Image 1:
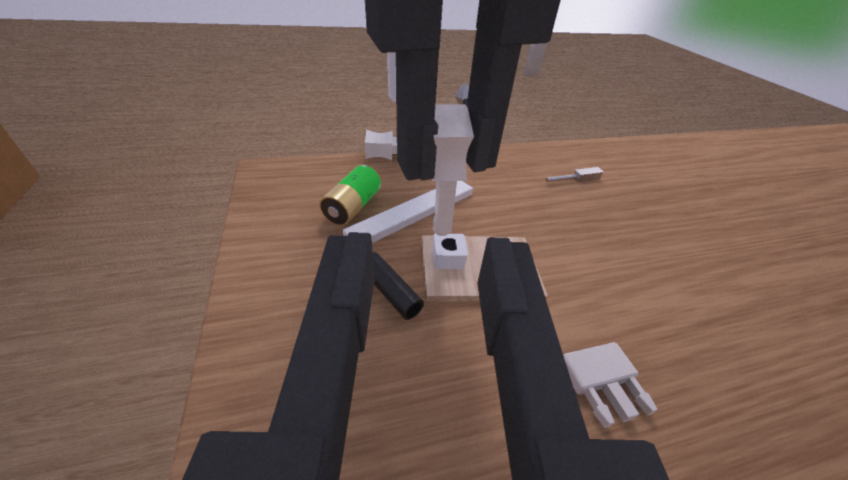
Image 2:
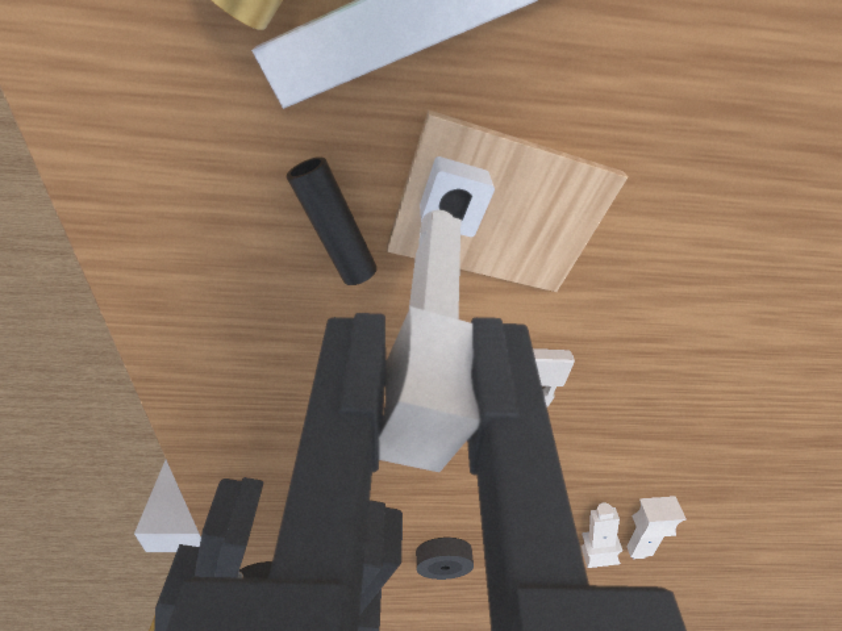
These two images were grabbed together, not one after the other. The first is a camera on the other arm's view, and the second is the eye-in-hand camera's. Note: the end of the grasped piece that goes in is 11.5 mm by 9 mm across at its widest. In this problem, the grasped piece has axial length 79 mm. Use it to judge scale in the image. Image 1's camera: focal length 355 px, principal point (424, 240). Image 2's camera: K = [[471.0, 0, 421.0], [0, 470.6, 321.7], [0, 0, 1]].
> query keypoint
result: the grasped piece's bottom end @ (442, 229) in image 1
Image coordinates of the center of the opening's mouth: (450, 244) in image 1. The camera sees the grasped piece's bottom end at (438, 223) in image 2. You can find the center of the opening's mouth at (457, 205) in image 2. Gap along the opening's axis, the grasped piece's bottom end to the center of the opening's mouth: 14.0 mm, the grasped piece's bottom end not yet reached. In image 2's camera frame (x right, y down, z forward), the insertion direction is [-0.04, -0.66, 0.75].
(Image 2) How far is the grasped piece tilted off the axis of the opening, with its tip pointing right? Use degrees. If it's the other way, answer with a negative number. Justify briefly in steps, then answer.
Tip at (438, 223)
50 mm back along its center line: (429, 340)
If it were straight, that would be at (452, 323)
The difference has a component of 26.1 px left
At about 3.94 px/mm, that's 26.1 / 3.94 = 6.6 mm
Its tail end leans asin(6.6 / 50) = 8° that way, so its tip points right
=> 8

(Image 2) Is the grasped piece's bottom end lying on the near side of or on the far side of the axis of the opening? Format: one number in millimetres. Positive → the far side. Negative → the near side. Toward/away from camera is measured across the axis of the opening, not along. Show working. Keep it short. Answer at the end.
Image 2: tip at (438, 223), opening at (457, 205)
Image 1: tip at (442, 229), opening at (450, 244)
Let g be the gap along the axis, d the offset away from image 2's camera, and s the offset to the right in image 2
s ≈ -7.2 mm
In image 2 it looks 4.3 mm out along the axis: 0.47 g + 0.88 d + 0.04 s = 4.3
In image 1 it looks 8.3 mm out along the axis: 0.74 g - 0.51 d + 0.45 s = 8.3
Solving: g = 14.0 mm, d = -2.3 mm
=> -2.3

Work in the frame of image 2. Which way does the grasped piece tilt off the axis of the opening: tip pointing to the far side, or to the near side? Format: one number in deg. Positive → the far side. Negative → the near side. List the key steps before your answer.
If it were straight, the grasped piece would be seen about 30° from end-on
It's seen about 36° from end-on
Its tail end leans 36 - 30 = 6° to the far side, so its tip points to the near side
=> -6

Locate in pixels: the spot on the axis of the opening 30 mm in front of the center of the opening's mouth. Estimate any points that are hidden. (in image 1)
(456, 208)

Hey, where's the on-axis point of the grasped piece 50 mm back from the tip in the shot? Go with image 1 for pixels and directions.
(447, 168)

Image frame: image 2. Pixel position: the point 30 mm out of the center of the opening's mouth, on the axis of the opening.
(466, 252)

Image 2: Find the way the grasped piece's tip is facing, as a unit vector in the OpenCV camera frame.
[0.07, -0.74, 0.67]

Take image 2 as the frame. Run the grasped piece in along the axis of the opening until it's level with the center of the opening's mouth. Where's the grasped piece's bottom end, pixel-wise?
(435, 204)

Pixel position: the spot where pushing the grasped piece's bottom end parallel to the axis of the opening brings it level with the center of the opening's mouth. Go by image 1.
(439, 245)

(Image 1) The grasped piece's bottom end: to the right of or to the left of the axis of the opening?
left

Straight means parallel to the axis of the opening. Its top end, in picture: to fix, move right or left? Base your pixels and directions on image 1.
right
